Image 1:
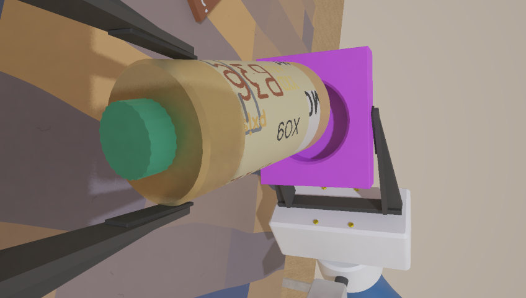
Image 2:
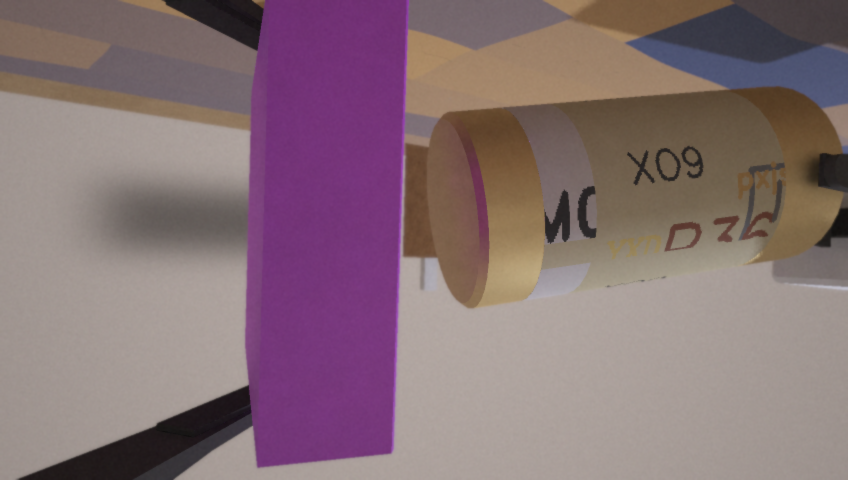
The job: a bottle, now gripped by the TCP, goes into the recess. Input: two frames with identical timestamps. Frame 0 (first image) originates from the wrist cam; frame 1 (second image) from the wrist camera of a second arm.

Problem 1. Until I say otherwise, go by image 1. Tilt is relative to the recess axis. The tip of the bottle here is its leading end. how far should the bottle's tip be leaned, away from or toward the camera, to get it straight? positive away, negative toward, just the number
+9°
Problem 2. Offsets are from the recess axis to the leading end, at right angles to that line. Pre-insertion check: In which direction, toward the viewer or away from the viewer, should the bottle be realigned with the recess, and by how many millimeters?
Toward the viewer, 1.4 mm
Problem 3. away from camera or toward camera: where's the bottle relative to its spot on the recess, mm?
away from camera, 1.4 mm
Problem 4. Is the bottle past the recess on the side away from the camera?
Yes
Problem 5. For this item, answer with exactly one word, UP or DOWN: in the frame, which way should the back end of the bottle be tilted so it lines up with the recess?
UP
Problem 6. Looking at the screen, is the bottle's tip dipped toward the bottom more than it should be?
No
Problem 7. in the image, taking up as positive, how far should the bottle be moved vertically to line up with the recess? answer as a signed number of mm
-9.7 mm
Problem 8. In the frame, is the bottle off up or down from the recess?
up
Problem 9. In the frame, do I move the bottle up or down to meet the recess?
down
